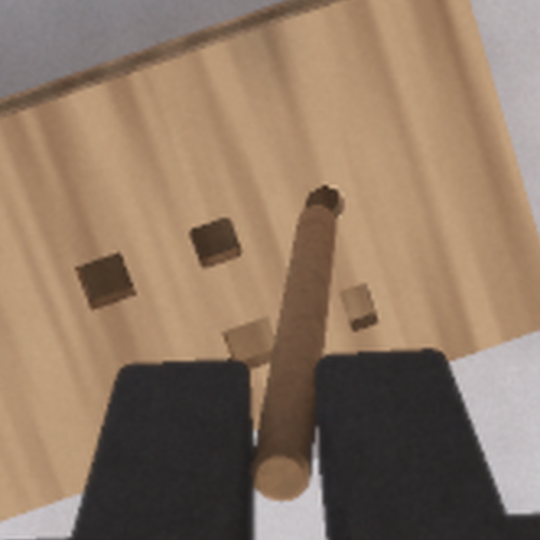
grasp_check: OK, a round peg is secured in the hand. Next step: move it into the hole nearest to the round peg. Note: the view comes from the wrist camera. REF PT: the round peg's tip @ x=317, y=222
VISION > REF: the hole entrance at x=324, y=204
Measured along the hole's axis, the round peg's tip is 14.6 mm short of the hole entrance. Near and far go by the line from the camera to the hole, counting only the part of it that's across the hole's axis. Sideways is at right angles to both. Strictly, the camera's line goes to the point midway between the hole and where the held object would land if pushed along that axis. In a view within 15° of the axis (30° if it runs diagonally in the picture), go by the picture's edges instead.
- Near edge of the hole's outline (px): x=316, y=188
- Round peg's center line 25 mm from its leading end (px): x=307, y=287
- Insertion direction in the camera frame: [-0.12, -0.23, 0.97]
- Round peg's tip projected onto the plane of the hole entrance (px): x=304, y=197

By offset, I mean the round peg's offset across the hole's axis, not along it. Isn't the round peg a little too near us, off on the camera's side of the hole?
Yes

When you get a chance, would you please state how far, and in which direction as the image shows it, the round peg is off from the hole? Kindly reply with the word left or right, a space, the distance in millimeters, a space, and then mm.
left 2.2 mm

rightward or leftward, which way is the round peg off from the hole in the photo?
leftward
